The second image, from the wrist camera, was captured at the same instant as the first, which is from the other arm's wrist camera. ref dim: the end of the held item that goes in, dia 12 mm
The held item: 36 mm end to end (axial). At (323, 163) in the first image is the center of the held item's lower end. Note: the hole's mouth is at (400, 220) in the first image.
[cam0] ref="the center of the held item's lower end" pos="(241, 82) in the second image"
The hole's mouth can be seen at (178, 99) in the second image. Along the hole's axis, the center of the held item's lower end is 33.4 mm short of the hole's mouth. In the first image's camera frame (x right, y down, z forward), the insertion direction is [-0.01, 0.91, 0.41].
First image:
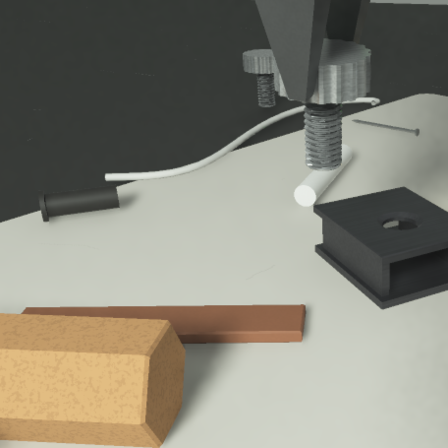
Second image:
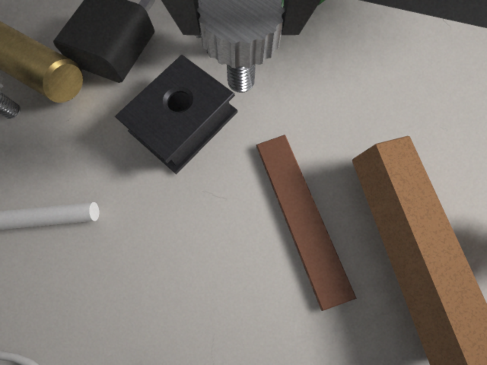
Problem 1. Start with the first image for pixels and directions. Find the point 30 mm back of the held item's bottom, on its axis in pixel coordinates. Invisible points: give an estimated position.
(322, 71)
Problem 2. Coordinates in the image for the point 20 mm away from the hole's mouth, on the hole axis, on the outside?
(401, 170)
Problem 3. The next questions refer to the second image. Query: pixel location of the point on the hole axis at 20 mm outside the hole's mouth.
(167, 77)
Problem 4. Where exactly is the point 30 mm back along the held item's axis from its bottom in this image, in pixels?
(241, 25)
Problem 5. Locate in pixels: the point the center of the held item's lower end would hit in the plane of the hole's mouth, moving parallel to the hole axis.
(246, 120)
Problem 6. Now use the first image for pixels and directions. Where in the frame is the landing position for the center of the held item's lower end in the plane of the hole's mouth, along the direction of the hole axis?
(326, 258)
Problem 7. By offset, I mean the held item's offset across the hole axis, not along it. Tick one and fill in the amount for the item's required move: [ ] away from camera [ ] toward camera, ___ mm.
Away from camera, 31 mm
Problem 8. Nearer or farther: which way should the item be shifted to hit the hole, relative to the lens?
Farther
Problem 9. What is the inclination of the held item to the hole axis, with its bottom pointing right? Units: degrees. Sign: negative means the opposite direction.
-1
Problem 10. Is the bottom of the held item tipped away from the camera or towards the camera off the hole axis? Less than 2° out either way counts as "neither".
Away
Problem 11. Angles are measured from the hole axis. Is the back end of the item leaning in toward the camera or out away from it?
toward
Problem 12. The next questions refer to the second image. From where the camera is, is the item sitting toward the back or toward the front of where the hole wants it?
front
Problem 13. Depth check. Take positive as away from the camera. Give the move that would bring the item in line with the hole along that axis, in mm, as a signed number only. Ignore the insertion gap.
+26
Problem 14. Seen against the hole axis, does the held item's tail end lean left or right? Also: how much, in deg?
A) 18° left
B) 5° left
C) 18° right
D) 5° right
D
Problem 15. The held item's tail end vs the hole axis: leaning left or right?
Right
